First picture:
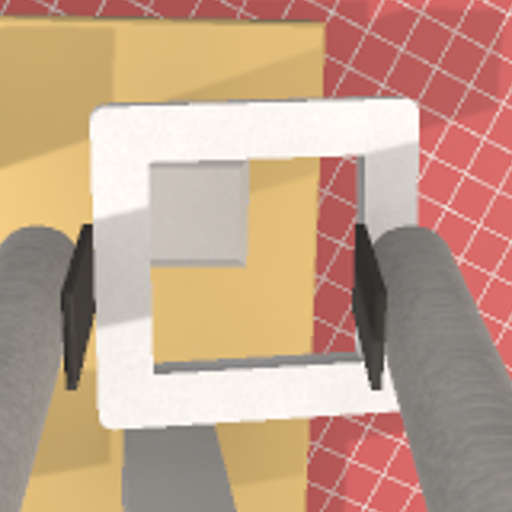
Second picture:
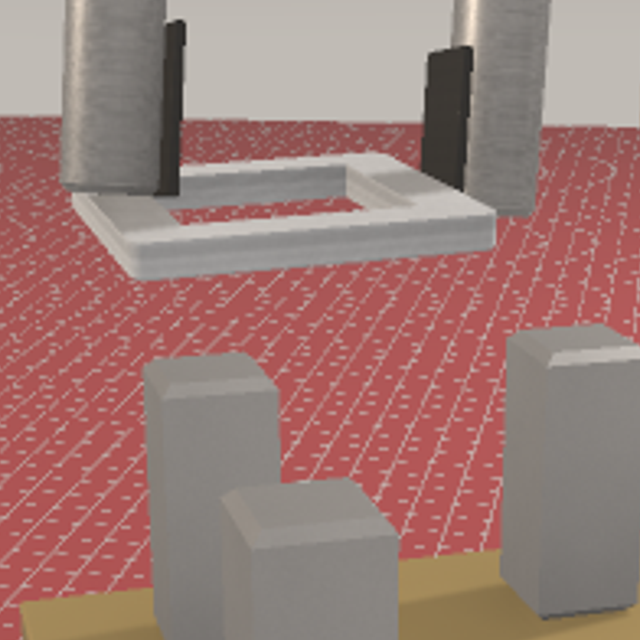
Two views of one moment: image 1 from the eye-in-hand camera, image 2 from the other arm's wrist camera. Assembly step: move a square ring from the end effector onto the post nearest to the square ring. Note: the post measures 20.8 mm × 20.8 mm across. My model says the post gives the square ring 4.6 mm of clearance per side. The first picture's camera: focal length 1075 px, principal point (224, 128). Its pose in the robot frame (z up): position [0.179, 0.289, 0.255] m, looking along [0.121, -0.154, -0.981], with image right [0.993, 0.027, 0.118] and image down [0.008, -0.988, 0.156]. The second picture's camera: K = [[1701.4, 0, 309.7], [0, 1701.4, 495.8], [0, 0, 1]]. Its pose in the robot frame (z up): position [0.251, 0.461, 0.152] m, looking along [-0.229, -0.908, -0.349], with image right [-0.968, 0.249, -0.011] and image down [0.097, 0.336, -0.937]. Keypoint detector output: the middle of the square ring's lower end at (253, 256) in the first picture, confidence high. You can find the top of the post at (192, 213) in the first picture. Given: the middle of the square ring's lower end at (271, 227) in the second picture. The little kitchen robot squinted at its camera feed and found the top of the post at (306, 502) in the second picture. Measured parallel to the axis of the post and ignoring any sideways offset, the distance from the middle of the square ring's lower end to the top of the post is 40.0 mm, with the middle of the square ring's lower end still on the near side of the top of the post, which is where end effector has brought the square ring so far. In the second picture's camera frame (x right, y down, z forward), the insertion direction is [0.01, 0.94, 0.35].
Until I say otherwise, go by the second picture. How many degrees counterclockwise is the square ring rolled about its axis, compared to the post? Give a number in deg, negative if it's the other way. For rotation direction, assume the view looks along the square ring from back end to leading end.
2
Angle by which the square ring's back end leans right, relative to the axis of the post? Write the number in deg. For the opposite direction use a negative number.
0
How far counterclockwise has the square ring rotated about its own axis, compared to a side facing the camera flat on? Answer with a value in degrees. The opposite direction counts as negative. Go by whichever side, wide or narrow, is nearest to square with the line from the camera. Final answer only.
15
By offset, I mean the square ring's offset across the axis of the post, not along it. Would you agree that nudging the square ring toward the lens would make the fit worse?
Yes
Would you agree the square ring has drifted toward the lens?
Yes
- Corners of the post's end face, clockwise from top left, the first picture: (146, 167), (240, 168), (237, 258), (145, 259)
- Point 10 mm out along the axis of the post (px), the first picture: (198, 227)
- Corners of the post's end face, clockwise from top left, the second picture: (236, 488), (348, 477), (381, 516), (262, 529)
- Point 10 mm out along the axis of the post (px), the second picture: (306, 434)
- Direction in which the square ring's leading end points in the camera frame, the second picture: [0.02, 0.93, 0.37]
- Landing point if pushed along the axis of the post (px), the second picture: (277, 513)
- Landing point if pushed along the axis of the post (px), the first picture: (221, 195)
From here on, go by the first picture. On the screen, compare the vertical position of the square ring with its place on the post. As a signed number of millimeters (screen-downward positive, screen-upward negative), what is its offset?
-3.2 mm
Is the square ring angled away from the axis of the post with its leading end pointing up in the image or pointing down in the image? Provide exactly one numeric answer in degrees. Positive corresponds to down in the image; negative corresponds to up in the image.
1
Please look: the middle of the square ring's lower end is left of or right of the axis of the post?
Right
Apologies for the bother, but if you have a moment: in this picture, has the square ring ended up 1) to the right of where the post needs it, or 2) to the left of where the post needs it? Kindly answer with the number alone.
1
